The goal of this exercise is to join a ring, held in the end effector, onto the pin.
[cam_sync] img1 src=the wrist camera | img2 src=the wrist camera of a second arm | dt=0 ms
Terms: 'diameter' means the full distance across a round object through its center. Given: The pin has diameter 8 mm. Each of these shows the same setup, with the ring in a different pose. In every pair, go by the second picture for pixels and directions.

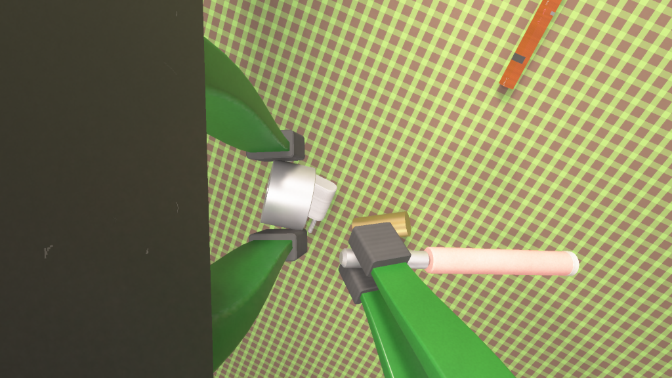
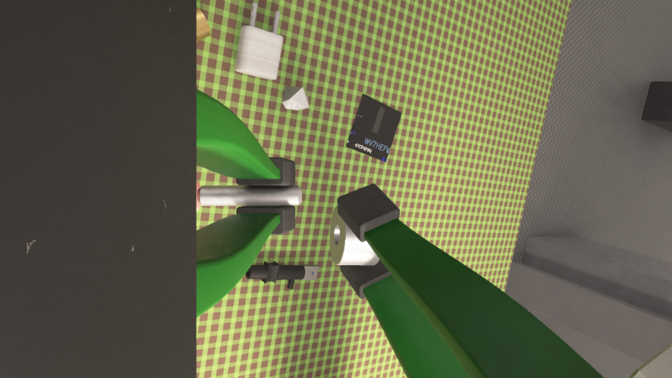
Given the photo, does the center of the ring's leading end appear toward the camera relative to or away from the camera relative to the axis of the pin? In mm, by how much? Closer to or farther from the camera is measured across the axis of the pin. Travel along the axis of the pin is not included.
away, 16.9 mm
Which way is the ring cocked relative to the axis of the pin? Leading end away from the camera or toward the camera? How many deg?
toward, 9 degrees
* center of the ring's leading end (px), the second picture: (336, 234)

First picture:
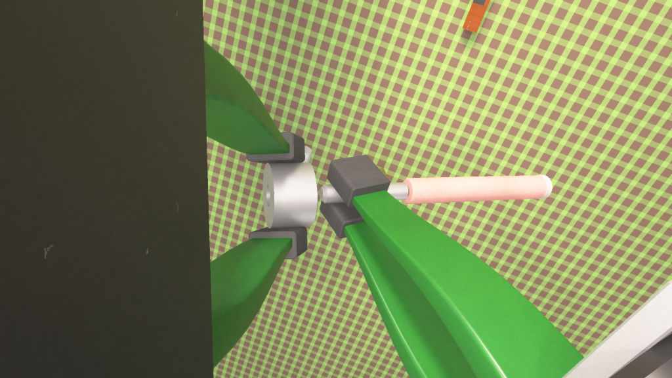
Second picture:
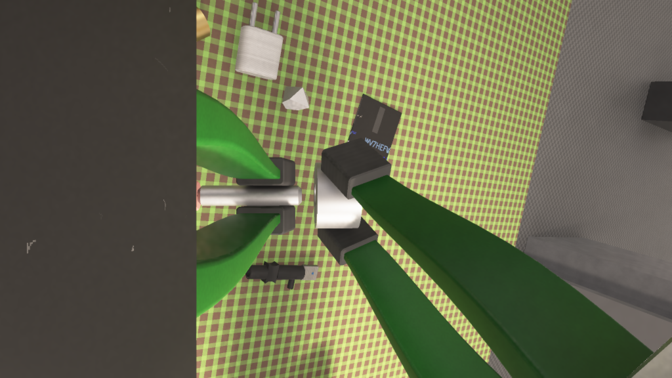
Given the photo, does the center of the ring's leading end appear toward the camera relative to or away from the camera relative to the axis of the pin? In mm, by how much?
0.0 mm
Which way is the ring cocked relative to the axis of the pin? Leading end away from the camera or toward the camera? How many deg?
0 degrees
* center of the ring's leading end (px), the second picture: (315, 195)

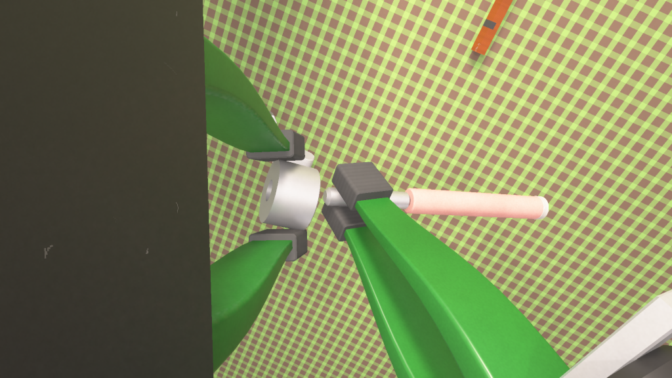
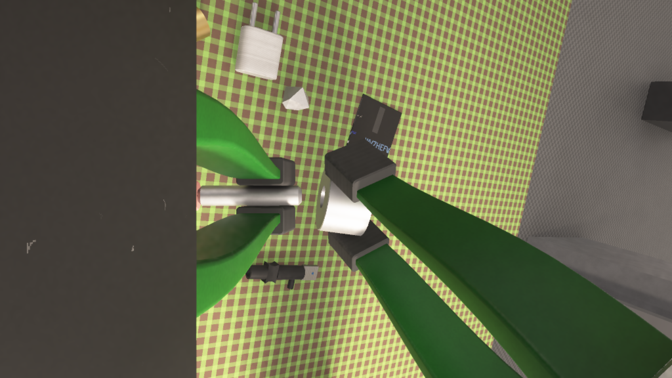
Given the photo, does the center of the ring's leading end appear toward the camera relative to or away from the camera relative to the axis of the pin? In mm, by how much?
toward, 3.4 mm
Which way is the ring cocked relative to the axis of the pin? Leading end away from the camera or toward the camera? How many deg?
toward, 6 degrees
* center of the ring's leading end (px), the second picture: (322, 196)
